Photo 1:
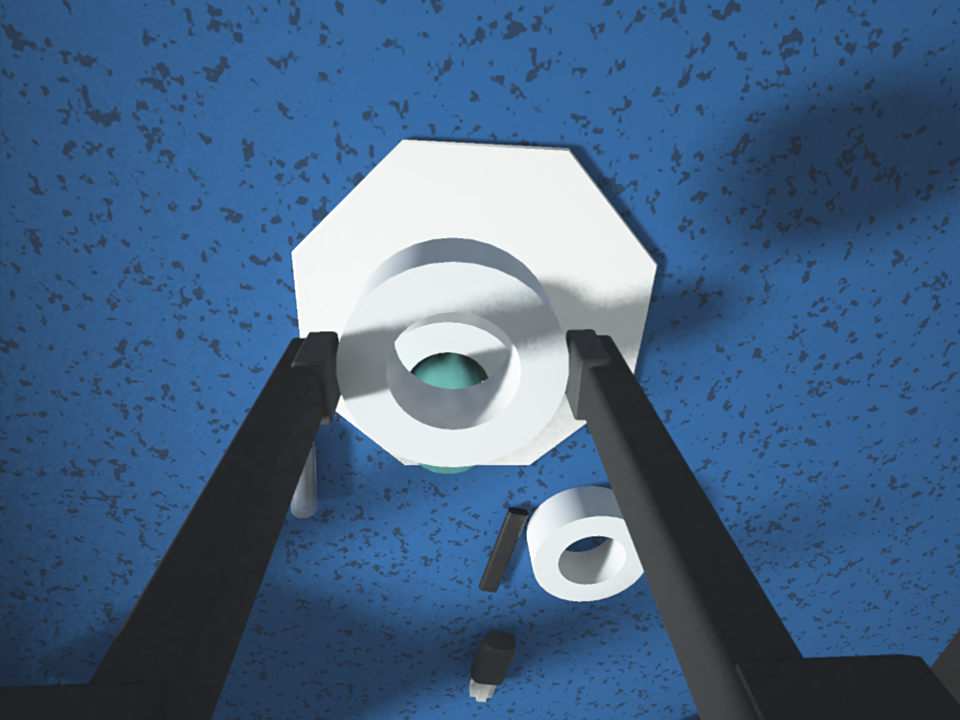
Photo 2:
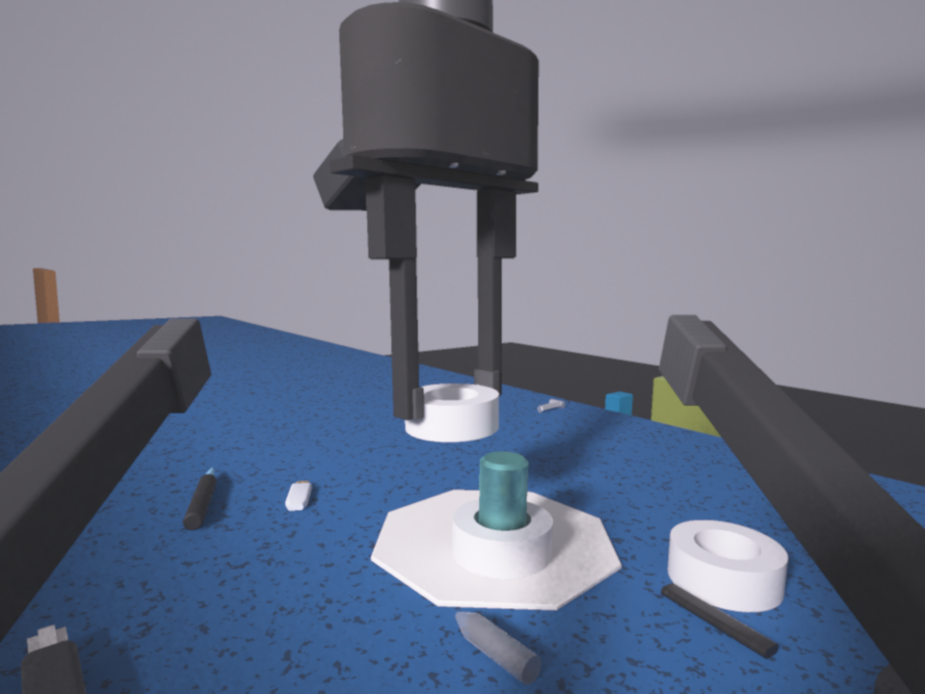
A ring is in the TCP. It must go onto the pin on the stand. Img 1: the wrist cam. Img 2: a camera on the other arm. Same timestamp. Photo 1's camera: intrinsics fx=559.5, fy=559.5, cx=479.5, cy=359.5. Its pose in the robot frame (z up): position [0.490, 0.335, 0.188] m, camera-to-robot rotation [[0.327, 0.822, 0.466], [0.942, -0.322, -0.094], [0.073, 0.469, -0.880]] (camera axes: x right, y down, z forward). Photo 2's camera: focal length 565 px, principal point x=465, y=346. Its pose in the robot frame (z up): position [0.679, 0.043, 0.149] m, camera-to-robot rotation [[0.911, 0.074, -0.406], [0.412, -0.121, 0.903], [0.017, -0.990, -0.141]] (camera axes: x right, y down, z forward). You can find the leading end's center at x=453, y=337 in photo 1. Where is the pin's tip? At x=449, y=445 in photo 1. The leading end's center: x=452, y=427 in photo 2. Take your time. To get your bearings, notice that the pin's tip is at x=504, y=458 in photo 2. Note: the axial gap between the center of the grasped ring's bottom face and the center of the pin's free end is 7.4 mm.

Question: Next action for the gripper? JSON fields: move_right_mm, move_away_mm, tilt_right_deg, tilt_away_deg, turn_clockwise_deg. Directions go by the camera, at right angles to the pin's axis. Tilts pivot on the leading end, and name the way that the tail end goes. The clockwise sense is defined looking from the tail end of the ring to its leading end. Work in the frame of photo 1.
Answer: {"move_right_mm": -2.5, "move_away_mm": 38.9, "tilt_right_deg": 1, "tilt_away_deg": 1, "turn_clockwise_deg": 0}
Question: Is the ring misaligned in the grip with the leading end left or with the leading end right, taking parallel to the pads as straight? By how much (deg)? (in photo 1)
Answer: 0°
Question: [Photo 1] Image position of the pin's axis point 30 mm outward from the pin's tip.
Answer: x=452, y=518
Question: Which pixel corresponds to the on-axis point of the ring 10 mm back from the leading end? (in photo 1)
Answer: x=453, y=355
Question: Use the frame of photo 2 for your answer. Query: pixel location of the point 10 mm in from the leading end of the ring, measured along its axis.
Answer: x=451, y=409
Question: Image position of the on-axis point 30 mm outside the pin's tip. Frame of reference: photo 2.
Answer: x=505, y=400
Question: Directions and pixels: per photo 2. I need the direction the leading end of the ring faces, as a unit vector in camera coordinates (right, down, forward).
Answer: [0.01, 0.99, 0.15]
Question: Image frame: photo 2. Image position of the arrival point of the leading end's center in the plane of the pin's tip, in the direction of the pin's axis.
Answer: x=452, y=440
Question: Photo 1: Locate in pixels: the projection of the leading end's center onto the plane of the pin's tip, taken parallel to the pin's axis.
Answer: x=452, y=325
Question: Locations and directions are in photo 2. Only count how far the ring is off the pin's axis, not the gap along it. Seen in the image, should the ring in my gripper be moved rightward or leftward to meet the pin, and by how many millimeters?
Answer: Rightward, 27.8 mm
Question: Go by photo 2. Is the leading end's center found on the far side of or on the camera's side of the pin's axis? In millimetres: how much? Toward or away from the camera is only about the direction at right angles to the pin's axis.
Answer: 27.3 mm to the far side
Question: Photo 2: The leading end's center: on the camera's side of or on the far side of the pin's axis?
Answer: Far side
